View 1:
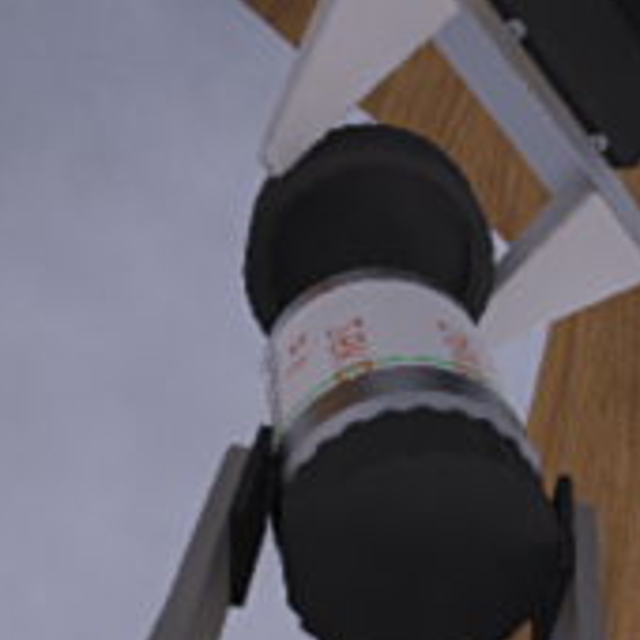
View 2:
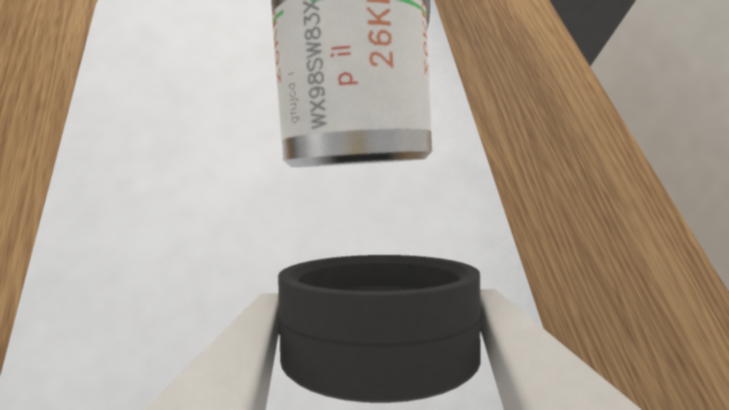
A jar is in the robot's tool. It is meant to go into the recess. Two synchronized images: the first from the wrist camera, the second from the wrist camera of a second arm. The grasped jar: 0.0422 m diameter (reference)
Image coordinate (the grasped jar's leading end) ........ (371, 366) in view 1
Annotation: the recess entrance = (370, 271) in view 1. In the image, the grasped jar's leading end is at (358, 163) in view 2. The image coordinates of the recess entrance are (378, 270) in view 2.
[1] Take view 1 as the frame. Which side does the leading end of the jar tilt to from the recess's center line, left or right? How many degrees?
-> 3° left
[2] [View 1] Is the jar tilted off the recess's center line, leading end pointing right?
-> no
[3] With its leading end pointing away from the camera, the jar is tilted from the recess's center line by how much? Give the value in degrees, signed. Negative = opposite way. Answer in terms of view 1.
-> -1
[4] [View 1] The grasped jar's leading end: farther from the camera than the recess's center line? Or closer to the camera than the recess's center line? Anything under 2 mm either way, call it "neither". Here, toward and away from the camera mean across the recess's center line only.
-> farther
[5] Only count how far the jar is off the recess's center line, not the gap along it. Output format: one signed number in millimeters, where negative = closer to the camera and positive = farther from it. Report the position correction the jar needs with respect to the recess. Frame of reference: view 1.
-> -7.5
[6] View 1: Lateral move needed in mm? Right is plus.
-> 2.3 mm
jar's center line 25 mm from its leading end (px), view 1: (388, 434)
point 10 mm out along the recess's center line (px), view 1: (372, 289)
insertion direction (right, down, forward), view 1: [-0.19, -0.52, 0.83]
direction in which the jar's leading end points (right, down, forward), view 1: [-0.25, -0.53, 0.81]
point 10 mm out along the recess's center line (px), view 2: (377, 233)
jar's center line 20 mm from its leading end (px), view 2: (353, 92)
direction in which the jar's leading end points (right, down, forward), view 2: [0.06, 0.99, 0.08]
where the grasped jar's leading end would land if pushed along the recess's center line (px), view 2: (359, 266)
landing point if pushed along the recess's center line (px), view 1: (363, 305)
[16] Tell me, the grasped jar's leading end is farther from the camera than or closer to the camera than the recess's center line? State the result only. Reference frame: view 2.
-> farther
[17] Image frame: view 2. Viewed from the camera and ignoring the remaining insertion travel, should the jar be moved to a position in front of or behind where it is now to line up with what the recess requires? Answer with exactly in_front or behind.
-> in_front
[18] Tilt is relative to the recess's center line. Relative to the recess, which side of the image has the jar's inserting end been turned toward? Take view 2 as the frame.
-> Right
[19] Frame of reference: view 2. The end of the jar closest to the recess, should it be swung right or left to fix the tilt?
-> It should be swung left.
